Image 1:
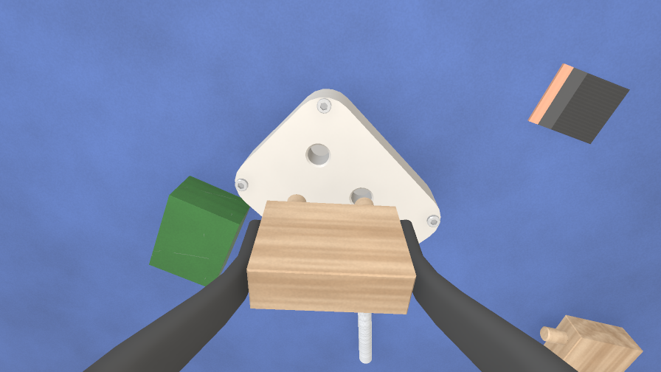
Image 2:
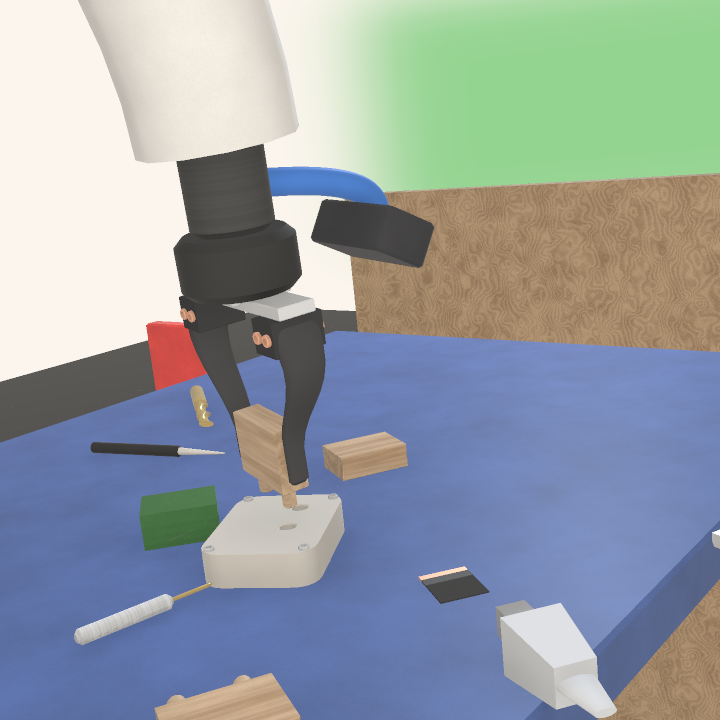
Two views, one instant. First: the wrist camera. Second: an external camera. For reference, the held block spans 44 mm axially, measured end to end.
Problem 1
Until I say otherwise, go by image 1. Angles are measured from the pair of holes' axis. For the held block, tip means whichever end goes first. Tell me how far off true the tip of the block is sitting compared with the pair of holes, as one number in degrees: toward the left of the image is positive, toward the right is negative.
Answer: 3.9°

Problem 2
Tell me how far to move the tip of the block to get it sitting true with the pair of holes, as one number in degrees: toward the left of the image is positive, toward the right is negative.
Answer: -3.9°

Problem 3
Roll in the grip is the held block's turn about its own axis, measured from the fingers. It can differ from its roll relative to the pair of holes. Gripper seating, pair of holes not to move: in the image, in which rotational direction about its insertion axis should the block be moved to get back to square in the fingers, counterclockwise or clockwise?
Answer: Counterclockwise

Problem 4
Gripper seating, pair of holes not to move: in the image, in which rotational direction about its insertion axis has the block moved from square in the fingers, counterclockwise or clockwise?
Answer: Clockwise

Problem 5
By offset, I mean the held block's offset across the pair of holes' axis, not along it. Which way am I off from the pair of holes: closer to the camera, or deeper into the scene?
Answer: Deeper into the scene.

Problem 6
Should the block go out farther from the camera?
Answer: No

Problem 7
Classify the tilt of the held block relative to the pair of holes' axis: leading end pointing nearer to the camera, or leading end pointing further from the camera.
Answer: nearer

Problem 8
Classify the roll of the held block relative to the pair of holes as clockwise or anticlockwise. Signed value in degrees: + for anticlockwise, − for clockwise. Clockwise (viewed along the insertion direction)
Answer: 42.9

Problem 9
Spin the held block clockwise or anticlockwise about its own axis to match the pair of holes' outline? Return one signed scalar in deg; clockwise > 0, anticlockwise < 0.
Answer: 42.9

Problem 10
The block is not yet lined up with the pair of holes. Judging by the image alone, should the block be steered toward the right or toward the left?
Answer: Toward the right

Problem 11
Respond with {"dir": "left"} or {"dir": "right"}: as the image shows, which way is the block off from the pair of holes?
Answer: {"dir": "left"}
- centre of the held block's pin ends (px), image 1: [330, 203]
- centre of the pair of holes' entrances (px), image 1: [340, 177]
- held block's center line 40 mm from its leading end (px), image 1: [330, 282]
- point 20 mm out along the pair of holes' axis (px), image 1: [338, 201]
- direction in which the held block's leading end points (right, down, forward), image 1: [0.00, -0.50, 0.86]
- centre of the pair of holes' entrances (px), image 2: [293, 516]
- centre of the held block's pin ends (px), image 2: [278, 497]
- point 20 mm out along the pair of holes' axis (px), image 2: [289, 479]
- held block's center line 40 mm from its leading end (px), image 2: [266, 425]
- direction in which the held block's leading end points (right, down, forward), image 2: [0.13, 0.94, 0.31]
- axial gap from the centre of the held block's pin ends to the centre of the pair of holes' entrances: 11.2 mm
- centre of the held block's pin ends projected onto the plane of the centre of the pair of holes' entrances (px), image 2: [281, 518]
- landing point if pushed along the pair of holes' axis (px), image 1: [332, 190]
